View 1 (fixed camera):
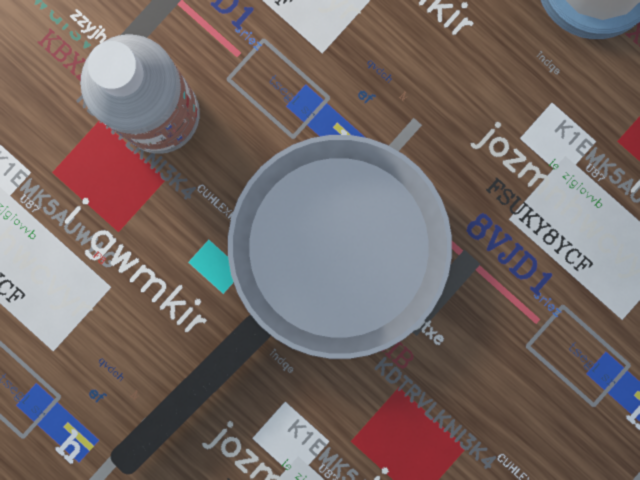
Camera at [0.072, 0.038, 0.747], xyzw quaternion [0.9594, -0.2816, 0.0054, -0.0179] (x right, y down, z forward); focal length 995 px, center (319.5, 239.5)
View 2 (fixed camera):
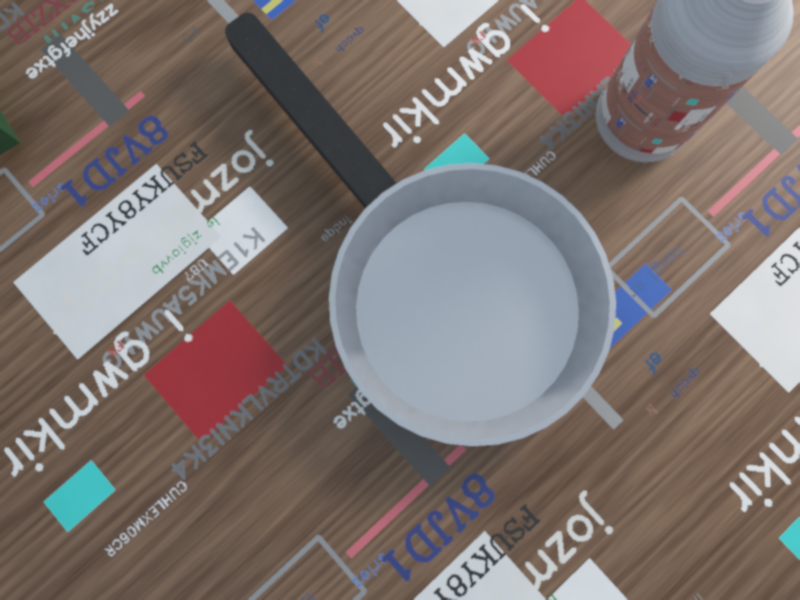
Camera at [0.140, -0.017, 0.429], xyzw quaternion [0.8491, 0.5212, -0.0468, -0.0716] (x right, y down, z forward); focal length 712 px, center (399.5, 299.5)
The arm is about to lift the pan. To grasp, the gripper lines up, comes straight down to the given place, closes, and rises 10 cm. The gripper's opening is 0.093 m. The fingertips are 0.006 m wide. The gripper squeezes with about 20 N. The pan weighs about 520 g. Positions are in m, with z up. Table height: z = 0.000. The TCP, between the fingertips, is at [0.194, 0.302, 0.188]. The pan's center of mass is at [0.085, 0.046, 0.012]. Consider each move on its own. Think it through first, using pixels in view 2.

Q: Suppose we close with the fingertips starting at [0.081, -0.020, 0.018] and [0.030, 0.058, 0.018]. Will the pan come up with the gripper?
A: Open fingertips: [353, 333] and [432, 199]
Their height above the table: 0.018 m
Way in: a finger hits the pan at [345, 333].
Answer: No

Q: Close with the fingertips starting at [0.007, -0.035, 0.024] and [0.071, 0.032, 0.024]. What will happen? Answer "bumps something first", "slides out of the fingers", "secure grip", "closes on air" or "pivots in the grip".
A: Open fingertips: [273, 232] and [424, 278]
Their height above the table: 0.024 m
Way in: clear.
The fingers overlap it by 0.012 m from their tips.
Width at the pads: 0.007 m
Once gripped, the pads press on it about 10° from head-on.
Weight: about 520 g
Center of mass: [455, 291], 0.067 m horizontally from the middle of where it's gripped
That's more twist than the pads can resist.
Answer: pivots in the grip
